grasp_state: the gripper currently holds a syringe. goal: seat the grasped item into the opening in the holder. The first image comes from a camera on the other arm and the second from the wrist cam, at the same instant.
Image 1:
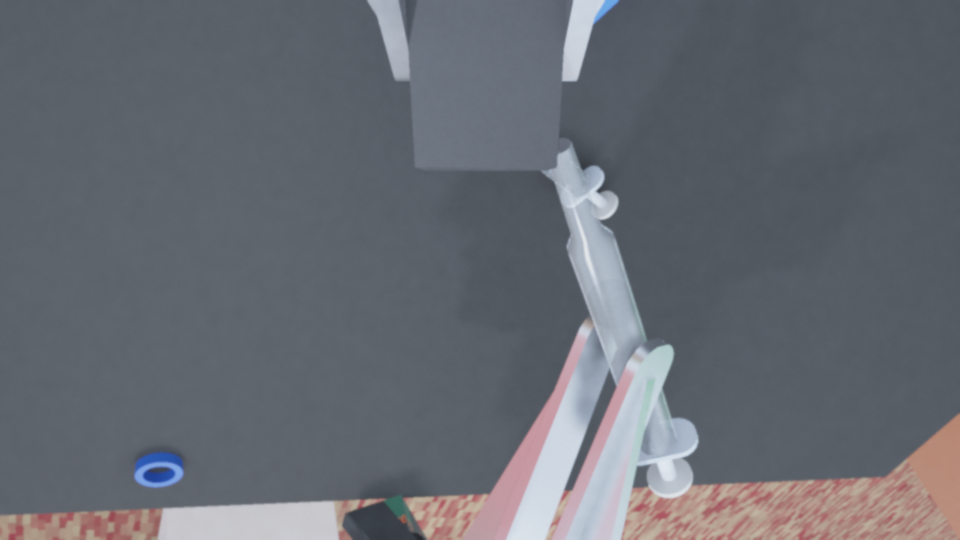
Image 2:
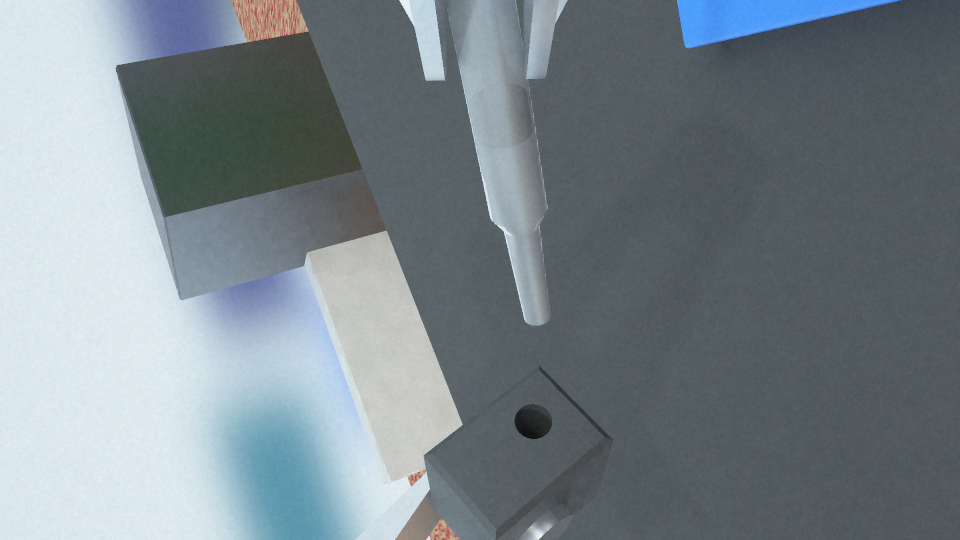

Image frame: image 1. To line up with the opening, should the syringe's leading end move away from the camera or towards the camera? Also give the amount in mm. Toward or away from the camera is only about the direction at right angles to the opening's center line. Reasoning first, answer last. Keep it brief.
Image 1: tip at x=557, y=146, opening at x=497, y=112
Image 2: tip at x=537, y=316, opening at x=533, y=421
Let g be the gap along the axis, d the offset away from image 1's camera, and s the offset to the right in image 1
s ≈ 10.2 mm
In image 1 it looks 5.7 mm out along the axis: 0.89 g - 0.45 d + 0.02 s = 5.7
In image 2 it looks 18.2 mm out along the axis: 0.41 g + 0.69 d + 0.59 s = 18.2
Solving: g = 11.6 mm, d = 10.8 mm
Answer: Towards, 10.8 mm
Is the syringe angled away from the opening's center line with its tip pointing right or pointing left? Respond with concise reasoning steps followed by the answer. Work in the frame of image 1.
Tip at x=557, y=146
50 mm back along its center line: x=622, y=336
If it were straight, that would be at x=545, y=356
The difference has a component of 76.3 px right
At about 4.78 px/mm, that's 76.3 / 4.78 = 16.0 mm
Its back end leans asin(16.0 / 50) = 19° that way, so its tip points left
Answer: Left
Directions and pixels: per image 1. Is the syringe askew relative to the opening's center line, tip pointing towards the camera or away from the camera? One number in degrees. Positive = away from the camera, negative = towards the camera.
-5
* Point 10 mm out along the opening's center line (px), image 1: x=496, y=168
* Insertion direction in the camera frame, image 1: [0.00, -0.79, -0.61]
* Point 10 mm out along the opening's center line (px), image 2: x=535, y=396
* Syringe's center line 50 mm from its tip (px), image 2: x=490, y=53
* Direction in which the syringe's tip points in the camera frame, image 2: [0.17, 0.77, 0.62]
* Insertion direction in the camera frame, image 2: [0.01, 0.56, 0.83]
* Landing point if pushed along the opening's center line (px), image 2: x=535, y=348
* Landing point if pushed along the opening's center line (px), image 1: x=561, y=84
